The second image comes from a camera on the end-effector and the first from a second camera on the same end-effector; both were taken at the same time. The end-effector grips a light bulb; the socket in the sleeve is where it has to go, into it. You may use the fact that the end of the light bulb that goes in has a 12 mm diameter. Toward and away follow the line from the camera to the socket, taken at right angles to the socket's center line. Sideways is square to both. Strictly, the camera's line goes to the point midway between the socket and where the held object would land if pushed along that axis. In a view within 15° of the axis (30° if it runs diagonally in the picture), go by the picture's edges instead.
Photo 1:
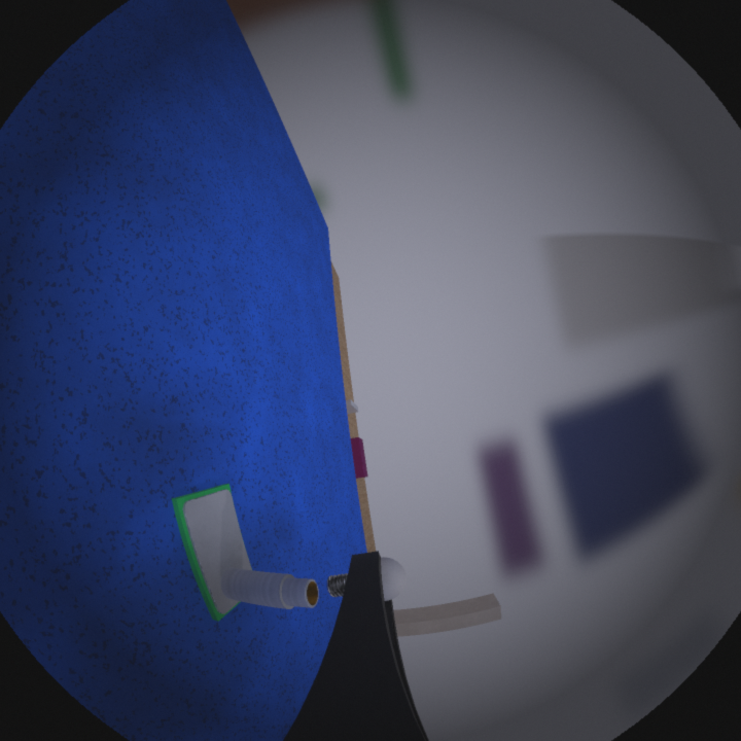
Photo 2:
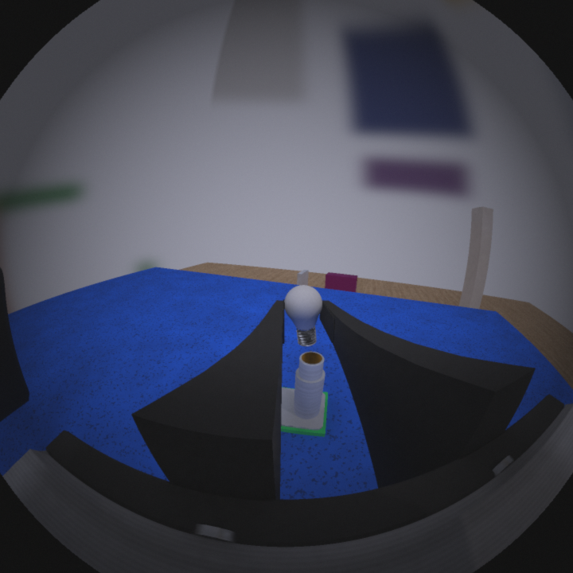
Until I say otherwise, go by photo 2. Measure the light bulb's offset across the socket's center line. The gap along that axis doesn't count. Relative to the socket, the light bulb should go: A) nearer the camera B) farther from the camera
A
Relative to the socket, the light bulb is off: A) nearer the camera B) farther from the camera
B
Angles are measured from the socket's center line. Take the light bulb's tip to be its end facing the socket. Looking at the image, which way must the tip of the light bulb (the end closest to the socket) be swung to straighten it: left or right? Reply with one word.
left
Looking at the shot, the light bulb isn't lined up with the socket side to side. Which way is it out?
Left
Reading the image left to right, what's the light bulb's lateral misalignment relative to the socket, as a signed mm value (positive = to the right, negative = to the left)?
-3.7 mm
